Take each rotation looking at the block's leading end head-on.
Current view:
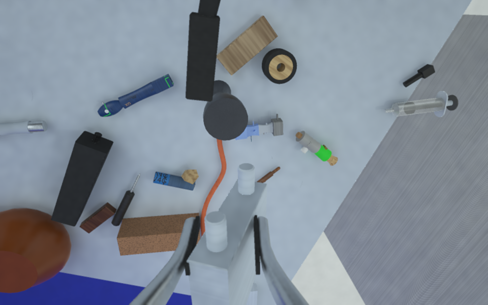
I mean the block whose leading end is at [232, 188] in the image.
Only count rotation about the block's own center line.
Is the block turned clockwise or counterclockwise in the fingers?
clockwise
